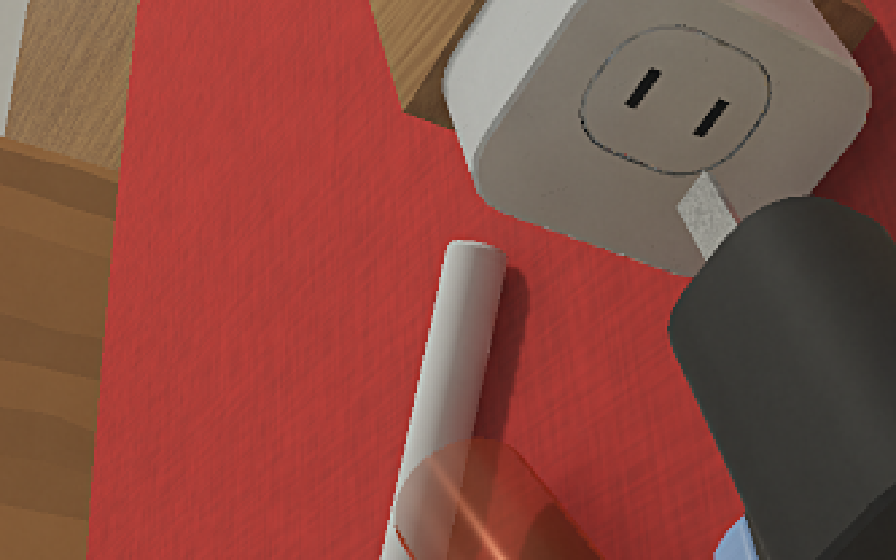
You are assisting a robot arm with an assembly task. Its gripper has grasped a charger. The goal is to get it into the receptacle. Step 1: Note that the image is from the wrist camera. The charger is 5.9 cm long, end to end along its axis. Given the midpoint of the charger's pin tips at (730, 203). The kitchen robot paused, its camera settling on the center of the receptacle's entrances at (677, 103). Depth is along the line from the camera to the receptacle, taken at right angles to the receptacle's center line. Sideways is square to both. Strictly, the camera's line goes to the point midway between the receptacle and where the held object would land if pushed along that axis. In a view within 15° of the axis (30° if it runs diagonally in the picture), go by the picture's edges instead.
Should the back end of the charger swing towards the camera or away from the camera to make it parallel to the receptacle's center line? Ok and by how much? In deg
away, 1.4 deg
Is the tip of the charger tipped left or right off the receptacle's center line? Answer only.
left
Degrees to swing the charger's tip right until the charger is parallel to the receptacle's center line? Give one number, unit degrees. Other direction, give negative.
2.2
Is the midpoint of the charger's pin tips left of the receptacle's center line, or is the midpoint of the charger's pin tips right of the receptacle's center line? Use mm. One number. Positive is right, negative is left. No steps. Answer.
-0.2
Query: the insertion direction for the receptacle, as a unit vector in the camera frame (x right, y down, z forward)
[-0.12, -0.71, 0.70]
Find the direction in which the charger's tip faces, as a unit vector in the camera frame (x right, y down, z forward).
[-0.14, -0.67, 0.73]
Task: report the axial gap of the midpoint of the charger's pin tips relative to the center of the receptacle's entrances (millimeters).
22.0 mm
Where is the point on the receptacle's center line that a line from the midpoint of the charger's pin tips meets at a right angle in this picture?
(730, 202)
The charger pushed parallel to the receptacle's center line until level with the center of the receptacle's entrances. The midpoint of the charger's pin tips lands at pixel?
(677, 104)
